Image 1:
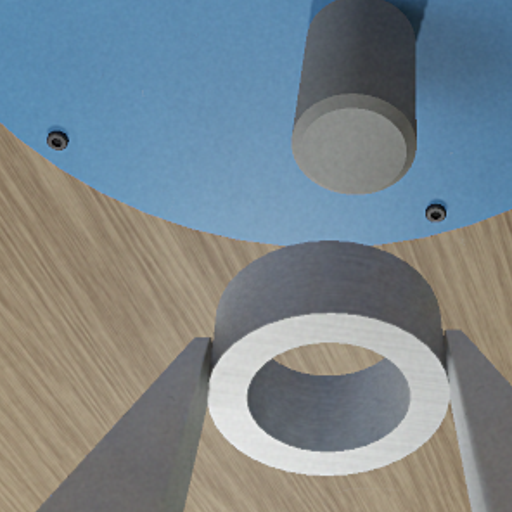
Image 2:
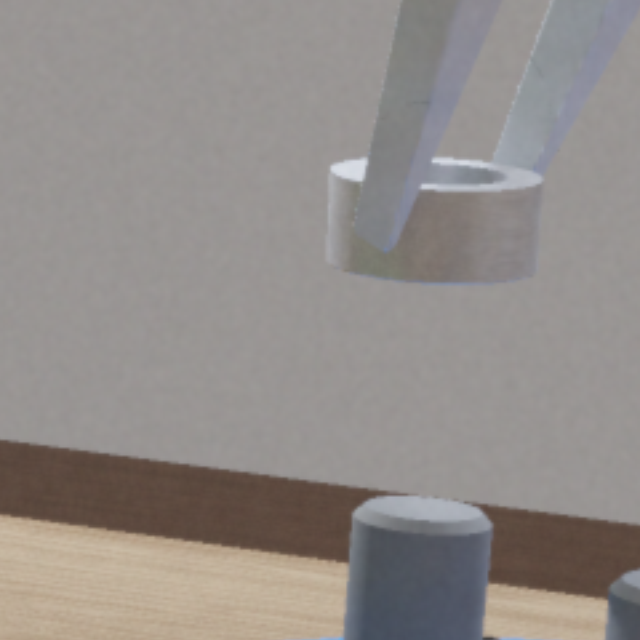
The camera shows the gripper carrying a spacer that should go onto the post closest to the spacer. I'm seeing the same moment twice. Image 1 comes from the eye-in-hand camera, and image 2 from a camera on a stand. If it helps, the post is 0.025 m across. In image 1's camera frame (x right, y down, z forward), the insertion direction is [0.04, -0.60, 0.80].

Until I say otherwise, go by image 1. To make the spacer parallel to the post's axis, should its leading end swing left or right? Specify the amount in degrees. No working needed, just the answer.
Right, 4°

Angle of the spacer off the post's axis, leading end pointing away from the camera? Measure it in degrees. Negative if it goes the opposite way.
0

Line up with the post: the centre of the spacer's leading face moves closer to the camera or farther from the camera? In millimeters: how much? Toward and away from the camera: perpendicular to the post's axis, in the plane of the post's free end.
Closer, 4.2 mm

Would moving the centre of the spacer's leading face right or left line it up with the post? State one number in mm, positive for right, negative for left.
2.2

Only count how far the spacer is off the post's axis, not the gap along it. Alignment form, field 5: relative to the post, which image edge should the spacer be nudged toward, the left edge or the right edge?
Right edge
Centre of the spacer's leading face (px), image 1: (328, 323)
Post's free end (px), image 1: (353, 152)
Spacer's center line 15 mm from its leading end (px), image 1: (328, 392)
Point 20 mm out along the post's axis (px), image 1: (348, 217)
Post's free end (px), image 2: (423, 508)
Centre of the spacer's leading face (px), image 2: (432, 264)
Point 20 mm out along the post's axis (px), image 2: (432, 397)
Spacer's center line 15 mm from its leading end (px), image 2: (436, 181)
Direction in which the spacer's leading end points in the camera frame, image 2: [-0.05, 0.98, 0.17]
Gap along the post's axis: 43.1 mm
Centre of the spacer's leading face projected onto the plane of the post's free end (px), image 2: (412, 502)
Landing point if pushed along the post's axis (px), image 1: (341, 167)

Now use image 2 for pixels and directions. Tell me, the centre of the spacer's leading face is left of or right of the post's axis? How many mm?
Left, 2.1 mm

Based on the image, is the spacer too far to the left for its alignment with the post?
Yes

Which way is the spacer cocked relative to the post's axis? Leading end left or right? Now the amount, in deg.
Right, 2°
